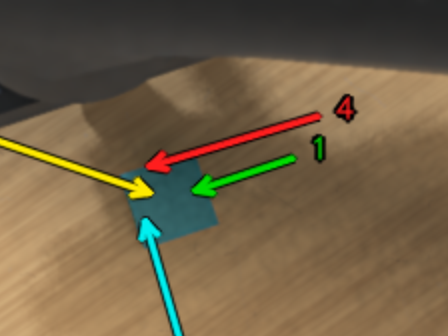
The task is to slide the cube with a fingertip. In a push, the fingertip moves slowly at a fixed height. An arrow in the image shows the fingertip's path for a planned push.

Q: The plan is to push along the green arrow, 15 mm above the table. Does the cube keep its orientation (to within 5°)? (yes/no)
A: yes

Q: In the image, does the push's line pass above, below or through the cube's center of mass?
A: Through it

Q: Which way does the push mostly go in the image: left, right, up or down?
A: left

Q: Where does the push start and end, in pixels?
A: From (292, 158) to (195, 190)
